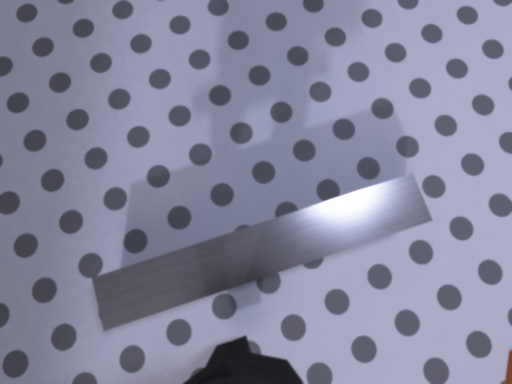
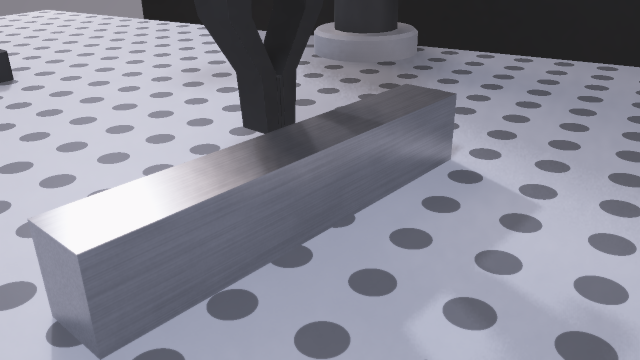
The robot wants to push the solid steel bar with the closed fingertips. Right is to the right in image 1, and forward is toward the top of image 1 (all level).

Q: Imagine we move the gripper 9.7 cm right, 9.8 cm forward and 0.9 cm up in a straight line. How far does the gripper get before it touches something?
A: About 6.1 cm
